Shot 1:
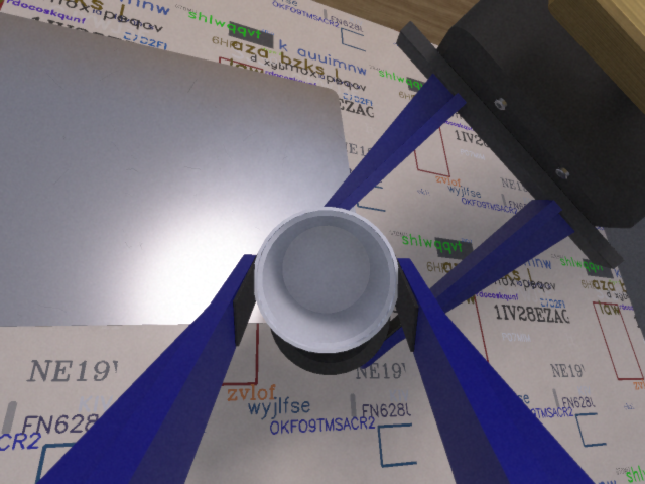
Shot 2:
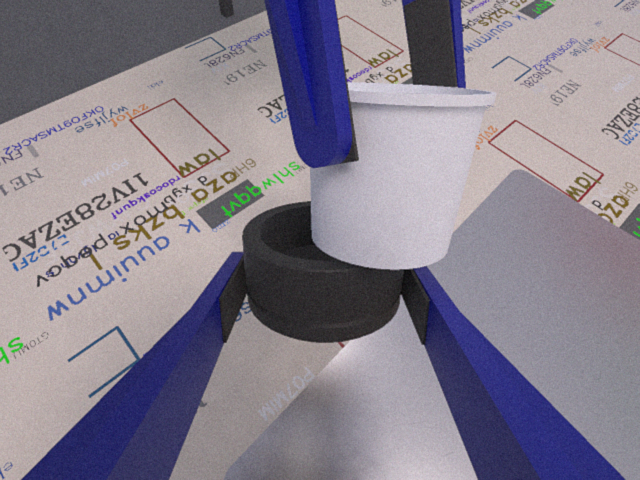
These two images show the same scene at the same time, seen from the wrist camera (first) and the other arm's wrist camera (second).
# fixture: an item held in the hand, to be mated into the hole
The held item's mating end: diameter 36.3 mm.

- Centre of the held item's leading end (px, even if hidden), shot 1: (326, 269)
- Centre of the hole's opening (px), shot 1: (330, 314)
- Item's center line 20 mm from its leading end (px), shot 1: (325, 274)
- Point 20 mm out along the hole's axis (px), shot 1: (333, 325)
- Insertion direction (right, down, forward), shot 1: [-0.03, -0.01, 1.00]
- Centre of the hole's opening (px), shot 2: (324, 229)
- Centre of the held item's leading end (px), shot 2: (378, 237)
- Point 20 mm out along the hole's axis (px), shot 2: (325, 163)
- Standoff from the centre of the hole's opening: 2.9 mm
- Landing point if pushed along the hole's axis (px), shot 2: (377, 246)
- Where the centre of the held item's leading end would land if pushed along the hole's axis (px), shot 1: (325, 268)

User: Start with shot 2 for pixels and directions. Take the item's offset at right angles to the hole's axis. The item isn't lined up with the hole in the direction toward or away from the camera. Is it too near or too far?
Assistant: Too near

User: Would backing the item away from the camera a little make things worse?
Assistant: No

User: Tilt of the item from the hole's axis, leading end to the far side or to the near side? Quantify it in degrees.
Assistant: 2.5° to the near side

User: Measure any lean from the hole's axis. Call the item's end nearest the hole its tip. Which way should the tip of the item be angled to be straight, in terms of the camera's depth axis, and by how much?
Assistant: Away from the camera, 2.5°

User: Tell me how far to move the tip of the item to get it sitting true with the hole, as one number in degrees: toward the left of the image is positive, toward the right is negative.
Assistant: -1.8°

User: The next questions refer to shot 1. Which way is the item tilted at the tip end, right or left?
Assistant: Right

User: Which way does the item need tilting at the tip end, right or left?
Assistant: Left
